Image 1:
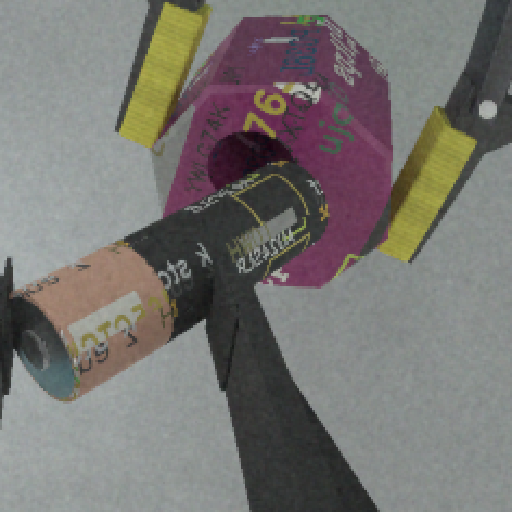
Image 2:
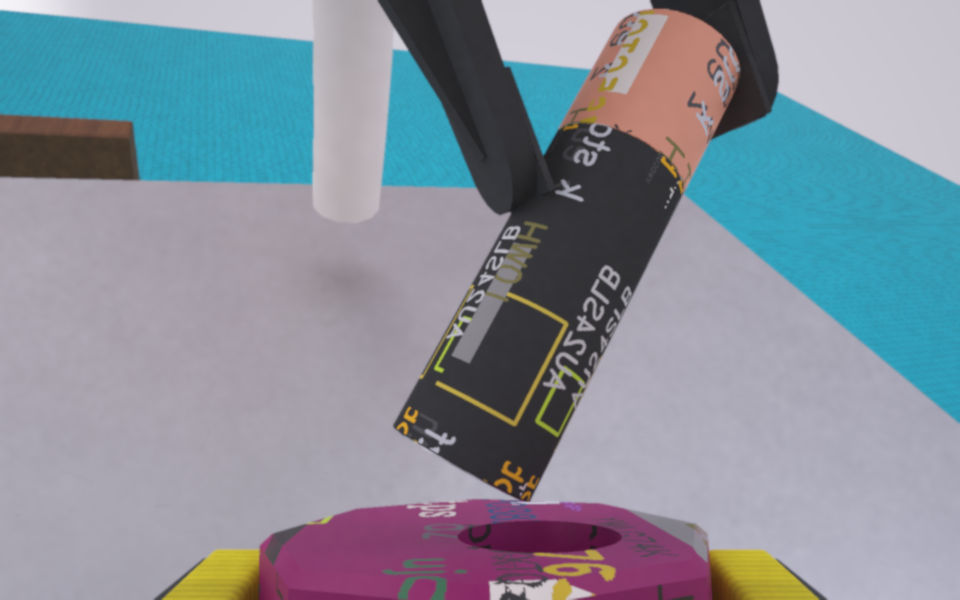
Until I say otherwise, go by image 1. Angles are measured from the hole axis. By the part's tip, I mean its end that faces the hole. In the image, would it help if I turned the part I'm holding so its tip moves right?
No
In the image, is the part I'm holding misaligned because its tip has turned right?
Yes
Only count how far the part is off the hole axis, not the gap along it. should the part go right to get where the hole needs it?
no
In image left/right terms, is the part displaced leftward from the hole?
No
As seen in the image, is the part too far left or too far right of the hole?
Too far right
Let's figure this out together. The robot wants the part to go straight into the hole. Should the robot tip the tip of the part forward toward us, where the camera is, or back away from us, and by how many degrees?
Forward toward us, 1.9 degrees.
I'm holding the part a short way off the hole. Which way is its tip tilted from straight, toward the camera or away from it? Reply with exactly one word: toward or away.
away
